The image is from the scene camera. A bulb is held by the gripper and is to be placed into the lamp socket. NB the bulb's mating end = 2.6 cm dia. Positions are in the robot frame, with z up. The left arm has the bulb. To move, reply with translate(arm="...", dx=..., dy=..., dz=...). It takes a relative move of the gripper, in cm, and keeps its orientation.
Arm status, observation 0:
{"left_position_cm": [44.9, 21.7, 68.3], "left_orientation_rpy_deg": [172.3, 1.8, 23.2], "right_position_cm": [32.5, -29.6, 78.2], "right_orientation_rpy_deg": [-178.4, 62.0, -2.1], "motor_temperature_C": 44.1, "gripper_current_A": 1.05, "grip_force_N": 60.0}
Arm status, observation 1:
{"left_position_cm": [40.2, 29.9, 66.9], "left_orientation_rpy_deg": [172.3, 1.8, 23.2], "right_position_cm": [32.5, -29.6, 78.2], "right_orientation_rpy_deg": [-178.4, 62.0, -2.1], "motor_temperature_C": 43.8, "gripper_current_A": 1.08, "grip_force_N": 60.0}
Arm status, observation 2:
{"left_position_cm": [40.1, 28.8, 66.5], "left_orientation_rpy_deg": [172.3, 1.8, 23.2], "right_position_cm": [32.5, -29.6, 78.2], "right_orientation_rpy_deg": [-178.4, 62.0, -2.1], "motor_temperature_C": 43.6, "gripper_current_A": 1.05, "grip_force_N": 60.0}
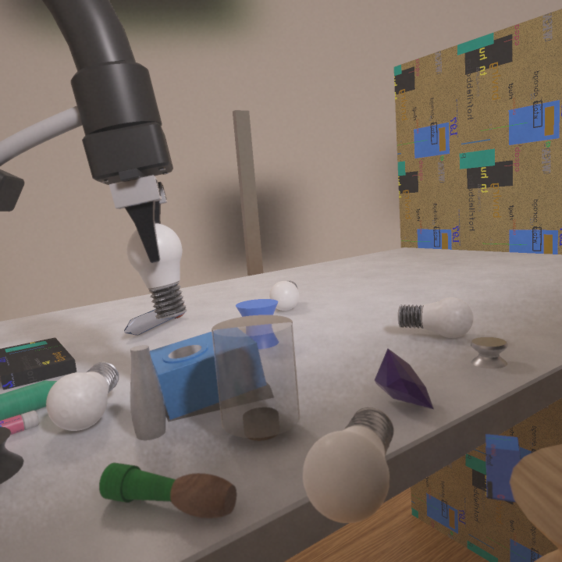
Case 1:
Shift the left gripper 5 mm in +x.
translate(arm="left", dx=0.5, dy=0.0, dz=0.0)

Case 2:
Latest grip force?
60.0 N
